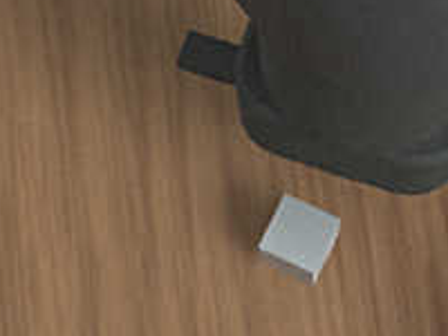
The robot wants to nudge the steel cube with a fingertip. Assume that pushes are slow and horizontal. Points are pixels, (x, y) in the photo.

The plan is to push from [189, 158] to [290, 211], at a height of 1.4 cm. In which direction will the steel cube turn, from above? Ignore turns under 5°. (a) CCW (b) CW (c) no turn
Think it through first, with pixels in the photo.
In the photo, it goes mostly right.
The center of mass is at [299, 241].
The push's line passes above the center of mass.
Pushing right, above the center of mass, turns it clockwise.
Answer: b
